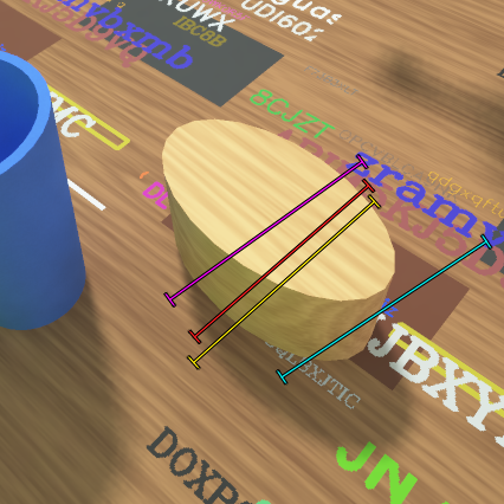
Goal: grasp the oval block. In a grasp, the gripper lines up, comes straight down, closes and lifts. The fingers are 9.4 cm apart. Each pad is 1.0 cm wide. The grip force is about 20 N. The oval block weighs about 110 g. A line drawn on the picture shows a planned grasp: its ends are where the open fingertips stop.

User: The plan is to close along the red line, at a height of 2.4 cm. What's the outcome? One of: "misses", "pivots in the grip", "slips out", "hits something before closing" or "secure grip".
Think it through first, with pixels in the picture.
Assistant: Open fingertips: [194, 336] and [368, 185]
Way in: clear.
The fingers overlap it by 2.1 cm from their tips.
Width at the pads: 5.2 cm
Once gripped, the pads press on it about 5° from head-on.
Weight: about 110 g
Center of mass: [268, 237], 1.2 cm horizontally from the middle of where it's gripped
The pads can hold that.
Answer: secure grip
